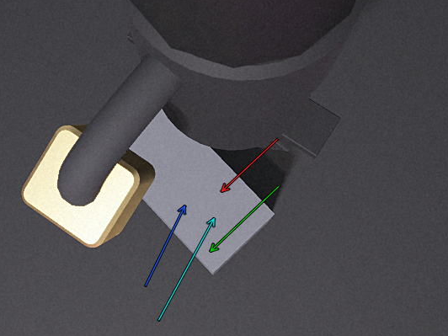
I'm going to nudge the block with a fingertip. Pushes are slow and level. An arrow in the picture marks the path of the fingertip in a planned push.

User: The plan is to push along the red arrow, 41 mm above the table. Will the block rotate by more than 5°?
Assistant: Yes
